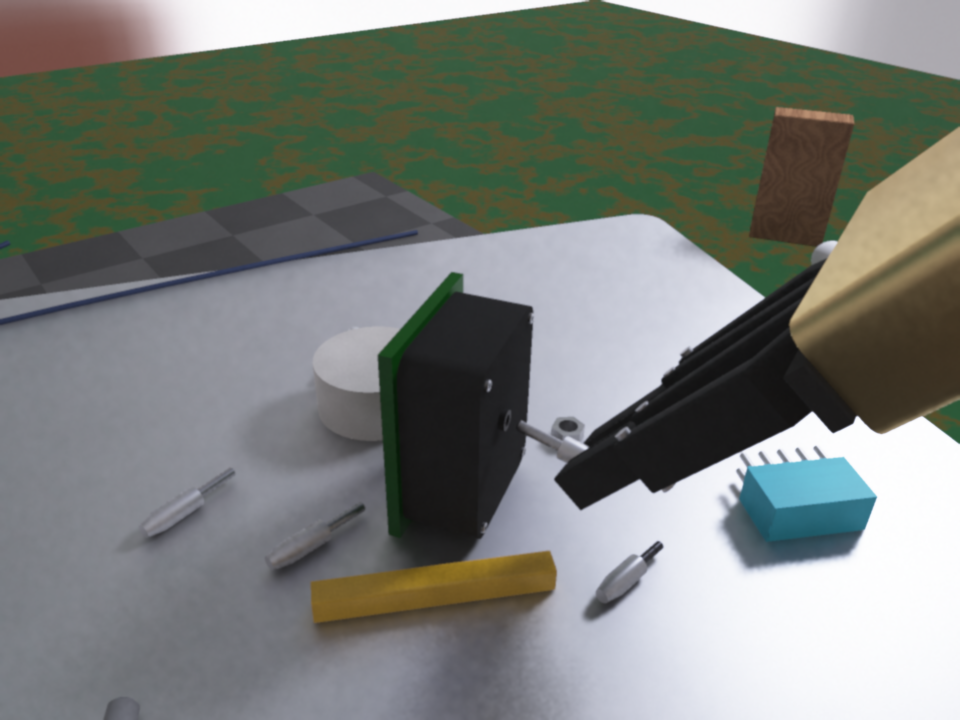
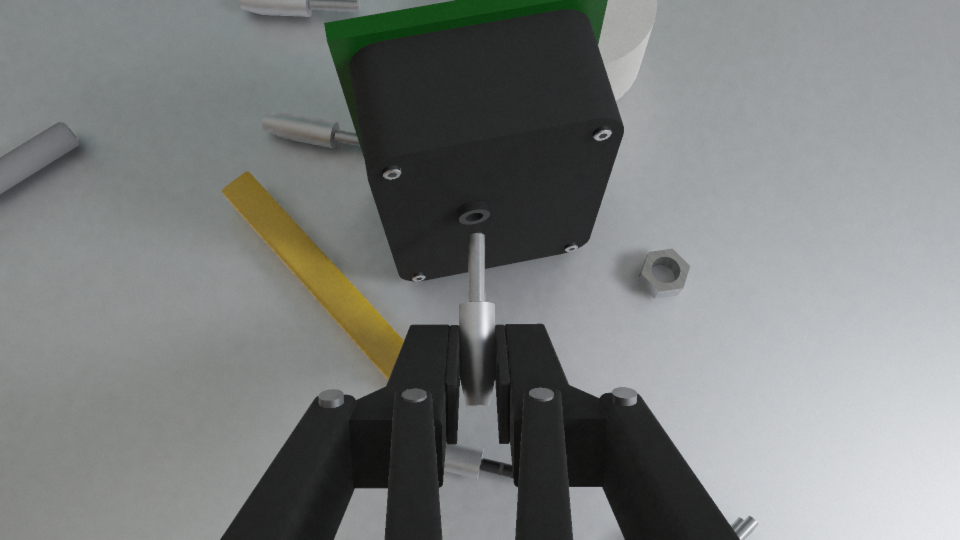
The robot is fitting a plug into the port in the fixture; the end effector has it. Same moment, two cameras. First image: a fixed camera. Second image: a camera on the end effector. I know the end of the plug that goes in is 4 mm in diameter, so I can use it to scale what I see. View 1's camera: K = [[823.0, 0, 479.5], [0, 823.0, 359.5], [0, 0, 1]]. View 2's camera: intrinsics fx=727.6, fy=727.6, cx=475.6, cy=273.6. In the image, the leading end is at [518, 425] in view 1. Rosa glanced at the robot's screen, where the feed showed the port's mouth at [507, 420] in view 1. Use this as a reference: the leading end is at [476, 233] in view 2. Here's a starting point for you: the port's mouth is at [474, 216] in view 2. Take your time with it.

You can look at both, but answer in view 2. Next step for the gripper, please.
Tilt the plug's back end 12° right and 7° toward the camera, pivoting on its leading end. Move the plug 0.6 mm toward the camera. Then slide it straight in.
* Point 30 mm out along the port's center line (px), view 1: [589, 440]
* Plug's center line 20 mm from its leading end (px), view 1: [567, 450]
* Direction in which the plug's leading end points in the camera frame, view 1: [-0.84, -0.40, 0.36]
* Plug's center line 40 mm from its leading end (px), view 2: [477, 397]
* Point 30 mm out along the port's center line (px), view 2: [499, 331]
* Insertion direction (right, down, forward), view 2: [-0.20, -0.91, 0.35]
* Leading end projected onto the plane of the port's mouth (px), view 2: [473, 218]
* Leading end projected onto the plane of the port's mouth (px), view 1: [507, 422]
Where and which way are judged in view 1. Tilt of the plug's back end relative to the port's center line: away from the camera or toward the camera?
Toward
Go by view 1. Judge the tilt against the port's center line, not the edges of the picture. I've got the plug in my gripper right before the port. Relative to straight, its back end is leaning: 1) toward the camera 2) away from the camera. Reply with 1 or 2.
1
